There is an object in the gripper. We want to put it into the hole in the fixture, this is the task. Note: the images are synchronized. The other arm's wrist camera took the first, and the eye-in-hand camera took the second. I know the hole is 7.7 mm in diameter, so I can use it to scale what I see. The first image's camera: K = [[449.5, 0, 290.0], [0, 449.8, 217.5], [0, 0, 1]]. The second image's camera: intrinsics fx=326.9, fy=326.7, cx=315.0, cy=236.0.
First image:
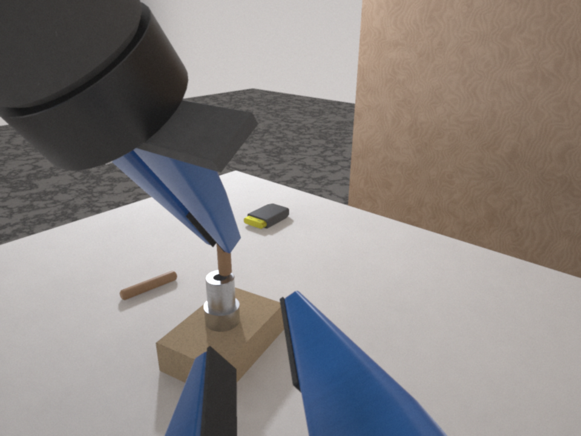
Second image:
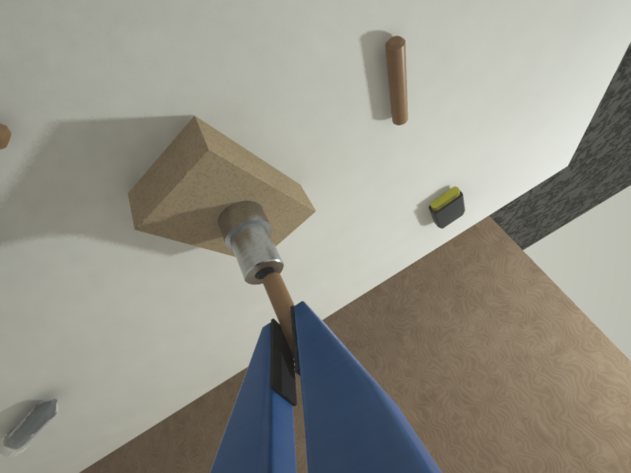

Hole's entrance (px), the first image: x=219, y=277
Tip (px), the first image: x=225, y=273
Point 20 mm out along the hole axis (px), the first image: x=217, y=244
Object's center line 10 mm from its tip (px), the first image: x=224, y=257
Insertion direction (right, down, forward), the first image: [-0.01, 0.91, 0.41]
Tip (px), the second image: x=270, y=276
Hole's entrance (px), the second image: x=264, y=273
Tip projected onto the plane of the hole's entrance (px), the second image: x=270, y=275
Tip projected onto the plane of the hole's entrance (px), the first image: x=225, y=274
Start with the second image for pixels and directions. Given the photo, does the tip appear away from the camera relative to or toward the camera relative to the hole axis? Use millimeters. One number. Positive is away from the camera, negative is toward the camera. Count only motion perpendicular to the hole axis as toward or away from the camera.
+4
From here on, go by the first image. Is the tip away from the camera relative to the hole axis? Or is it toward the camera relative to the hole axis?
Away
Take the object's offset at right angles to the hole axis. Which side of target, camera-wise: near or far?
Far.
